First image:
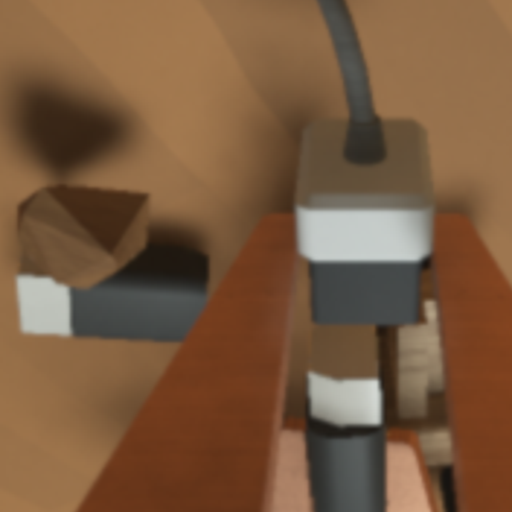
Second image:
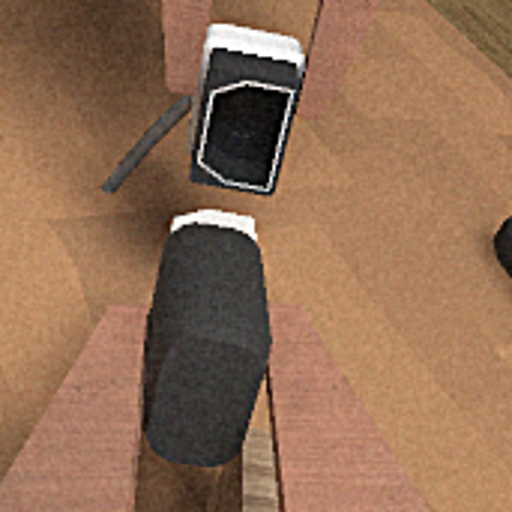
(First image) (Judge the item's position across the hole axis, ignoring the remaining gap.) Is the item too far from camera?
Yes
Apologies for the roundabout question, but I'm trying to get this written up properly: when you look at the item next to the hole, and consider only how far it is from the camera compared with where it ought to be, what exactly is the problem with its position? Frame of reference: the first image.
It's too far from the camera
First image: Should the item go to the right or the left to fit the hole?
It should go to the right.
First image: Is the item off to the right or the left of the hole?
It's off to the left.
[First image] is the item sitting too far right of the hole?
no
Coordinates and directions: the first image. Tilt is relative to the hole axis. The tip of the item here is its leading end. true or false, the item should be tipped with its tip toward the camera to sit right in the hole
true
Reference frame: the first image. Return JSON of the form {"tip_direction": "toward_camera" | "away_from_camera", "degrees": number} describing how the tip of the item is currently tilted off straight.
{"tip_direction": "away_from_camera", "degrees": 4}
